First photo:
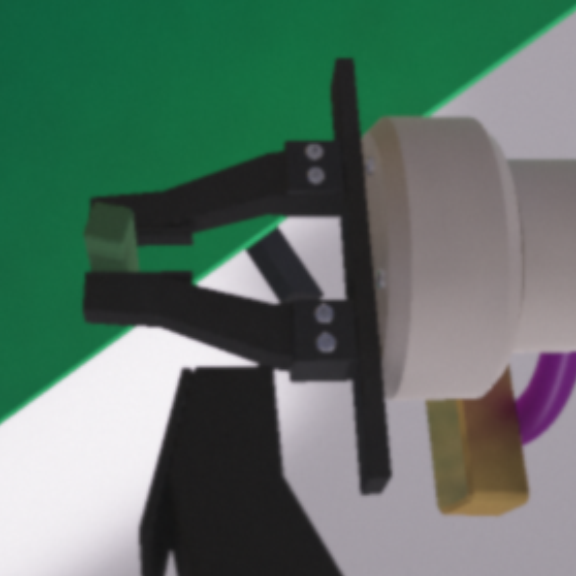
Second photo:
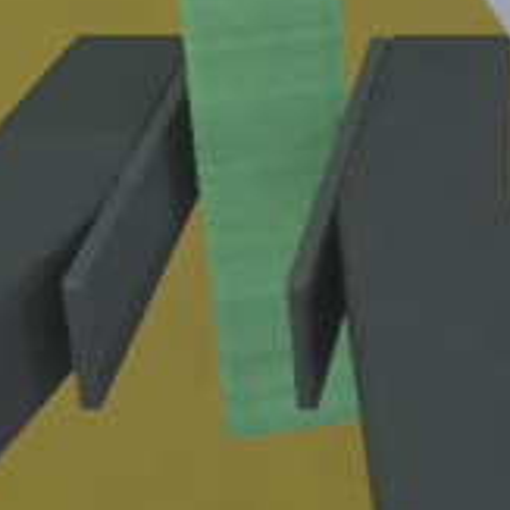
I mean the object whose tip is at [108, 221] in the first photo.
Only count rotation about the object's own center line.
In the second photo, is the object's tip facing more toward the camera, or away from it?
Away
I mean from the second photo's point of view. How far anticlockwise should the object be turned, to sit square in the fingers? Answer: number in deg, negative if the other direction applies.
-13
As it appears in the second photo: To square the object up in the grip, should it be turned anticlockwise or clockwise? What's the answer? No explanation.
Clockwise
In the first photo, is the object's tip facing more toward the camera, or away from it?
Toward
